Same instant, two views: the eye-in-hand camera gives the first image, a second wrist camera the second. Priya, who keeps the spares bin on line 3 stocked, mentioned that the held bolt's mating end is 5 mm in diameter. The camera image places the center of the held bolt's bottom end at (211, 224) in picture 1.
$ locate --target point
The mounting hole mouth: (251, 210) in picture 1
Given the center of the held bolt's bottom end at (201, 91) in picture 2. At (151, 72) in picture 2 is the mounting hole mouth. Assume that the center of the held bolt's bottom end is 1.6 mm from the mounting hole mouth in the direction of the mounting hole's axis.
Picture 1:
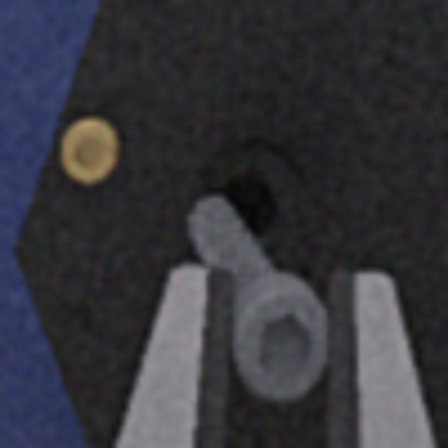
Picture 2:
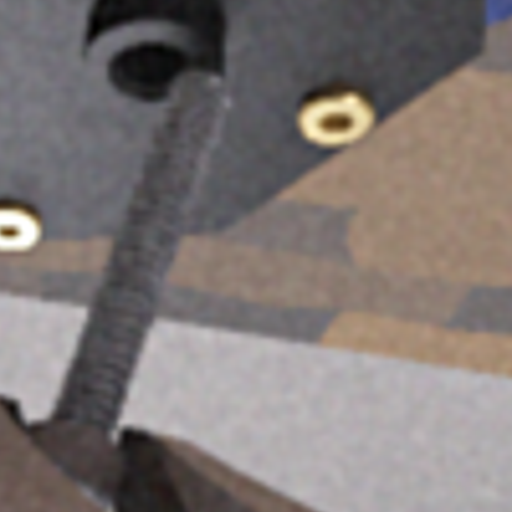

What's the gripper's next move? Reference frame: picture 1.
Tilt the held bolt's tail end 12 degrees left and 3 degrees down in the image, pivoting on its tip. Move the held bolt 4.0 mm right and 0.9 mm up in the image. Then guide it straight in.
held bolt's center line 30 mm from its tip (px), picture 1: (264, 311)
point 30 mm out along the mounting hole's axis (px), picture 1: (240, 315)
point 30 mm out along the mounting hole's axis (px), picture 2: (124, 383)
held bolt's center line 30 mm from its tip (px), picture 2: (93, 392)
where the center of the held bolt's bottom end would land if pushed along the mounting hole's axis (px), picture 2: (202, 76)
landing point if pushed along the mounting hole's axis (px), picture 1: (212, 219)
